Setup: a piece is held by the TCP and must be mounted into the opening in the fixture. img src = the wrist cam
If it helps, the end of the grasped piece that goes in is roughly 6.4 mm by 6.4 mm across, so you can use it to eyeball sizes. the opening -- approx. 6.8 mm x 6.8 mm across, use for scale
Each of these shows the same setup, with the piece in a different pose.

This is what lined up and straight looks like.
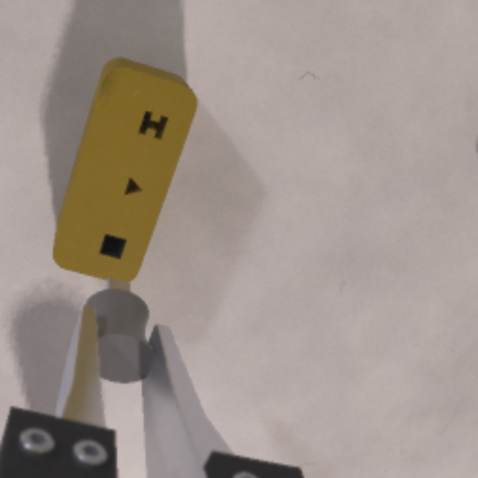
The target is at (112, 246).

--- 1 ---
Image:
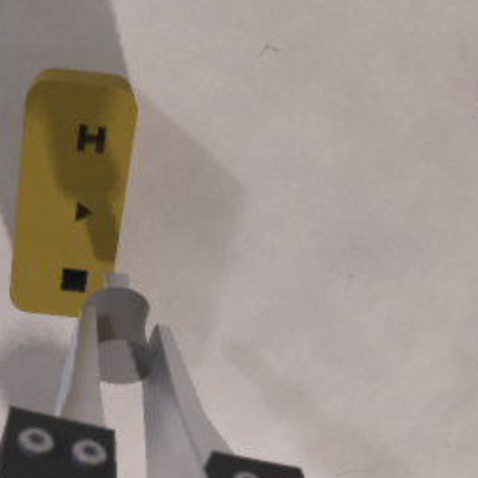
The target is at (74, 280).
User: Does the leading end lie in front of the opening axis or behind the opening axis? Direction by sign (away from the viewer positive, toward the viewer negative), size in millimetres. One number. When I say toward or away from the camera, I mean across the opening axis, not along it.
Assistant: -1.7
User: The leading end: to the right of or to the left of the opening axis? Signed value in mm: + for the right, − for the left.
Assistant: 11.9
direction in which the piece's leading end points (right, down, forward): [0.00, -0.58, 0.82]
